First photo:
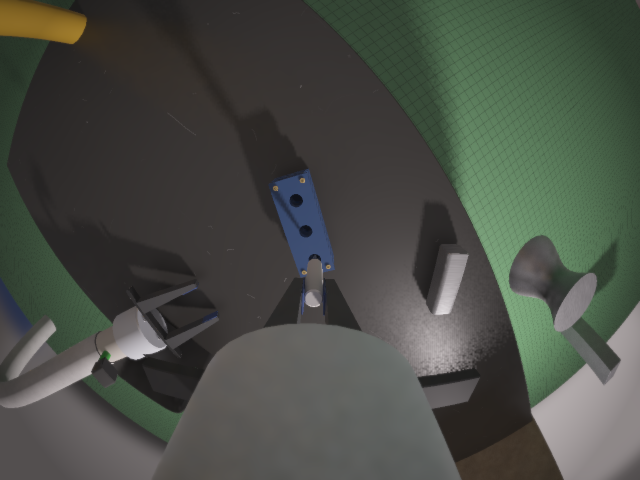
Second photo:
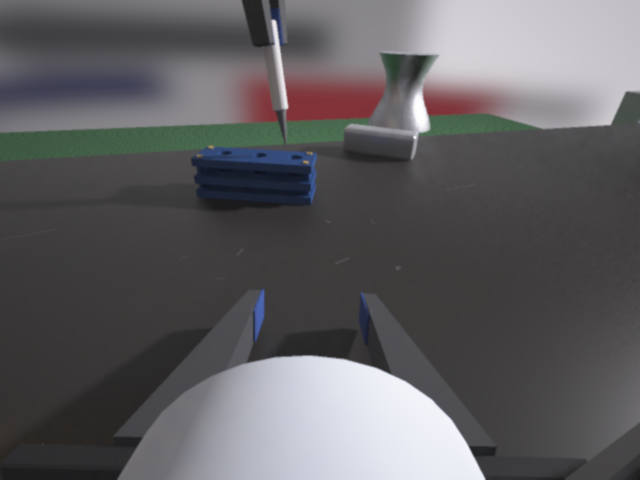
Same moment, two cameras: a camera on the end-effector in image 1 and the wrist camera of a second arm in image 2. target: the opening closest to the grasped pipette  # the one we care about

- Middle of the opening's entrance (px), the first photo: [314, 259]
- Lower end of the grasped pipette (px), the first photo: [315, 255]
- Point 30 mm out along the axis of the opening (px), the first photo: [313, 274]
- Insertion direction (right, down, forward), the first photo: [0.01, -0.39, 0.92]
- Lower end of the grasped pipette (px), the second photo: [285, 144]
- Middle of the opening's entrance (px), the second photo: [295, 157]
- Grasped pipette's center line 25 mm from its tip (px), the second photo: [281, 113]
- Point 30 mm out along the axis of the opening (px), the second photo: [295, 121]
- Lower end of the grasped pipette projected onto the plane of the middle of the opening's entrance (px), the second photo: [285, 155]
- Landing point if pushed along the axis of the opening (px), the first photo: [315, 251]

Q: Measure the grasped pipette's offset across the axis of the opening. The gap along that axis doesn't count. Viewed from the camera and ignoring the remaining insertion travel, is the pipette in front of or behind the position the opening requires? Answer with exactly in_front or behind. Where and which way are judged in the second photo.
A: behind

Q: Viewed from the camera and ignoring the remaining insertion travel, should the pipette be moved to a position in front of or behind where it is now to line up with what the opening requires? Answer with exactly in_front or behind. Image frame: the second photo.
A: in_front

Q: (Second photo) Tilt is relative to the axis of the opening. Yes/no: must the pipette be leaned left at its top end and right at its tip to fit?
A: no

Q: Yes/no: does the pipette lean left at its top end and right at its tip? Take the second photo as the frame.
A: yes

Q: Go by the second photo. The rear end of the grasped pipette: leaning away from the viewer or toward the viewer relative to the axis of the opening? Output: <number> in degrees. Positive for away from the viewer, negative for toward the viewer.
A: 5

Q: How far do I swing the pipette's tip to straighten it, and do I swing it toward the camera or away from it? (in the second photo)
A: 5°, away from the camera

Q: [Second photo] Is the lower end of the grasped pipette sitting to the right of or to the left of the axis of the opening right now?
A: Left

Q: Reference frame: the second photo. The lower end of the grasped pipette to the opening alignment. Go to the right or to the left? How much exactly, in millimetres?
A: 8 mm right
